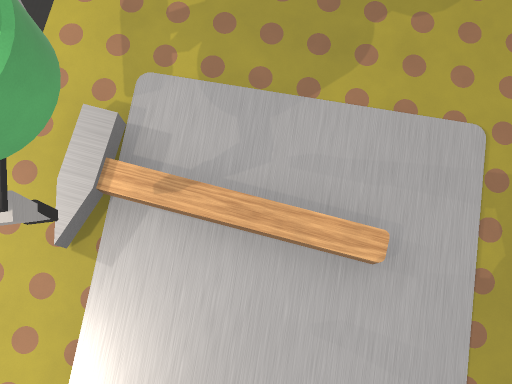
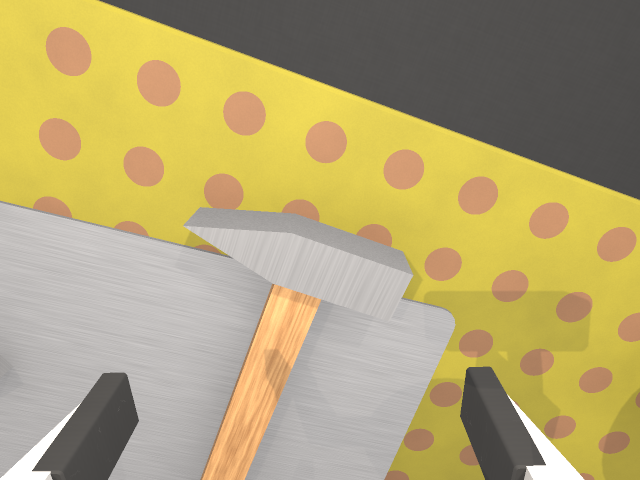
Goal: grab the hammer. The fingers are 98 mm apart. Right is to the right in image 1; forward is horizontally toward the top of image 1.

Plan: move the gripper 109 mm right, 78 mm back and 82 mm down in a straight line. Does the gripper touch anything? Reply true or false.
false
